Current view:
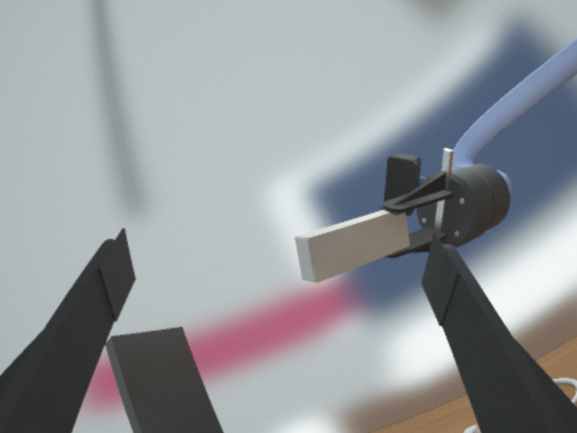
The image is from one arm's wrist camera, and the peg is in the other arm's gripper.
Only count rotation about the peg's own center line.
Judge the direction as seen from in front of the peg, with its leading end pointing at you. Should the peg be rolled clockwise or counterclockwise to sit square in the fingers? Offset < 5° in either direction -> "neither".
clockwise
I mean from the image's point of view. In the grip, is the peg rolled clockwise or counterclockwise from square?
counterclockwise
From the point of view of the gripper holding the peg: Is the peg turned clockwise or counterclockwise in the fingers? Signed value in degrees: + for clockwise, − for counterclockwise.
19
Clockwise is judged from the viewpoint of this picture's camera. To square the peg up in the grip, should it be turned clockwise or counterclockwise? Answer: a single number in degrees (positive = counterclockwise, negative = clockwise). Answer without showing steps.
-19
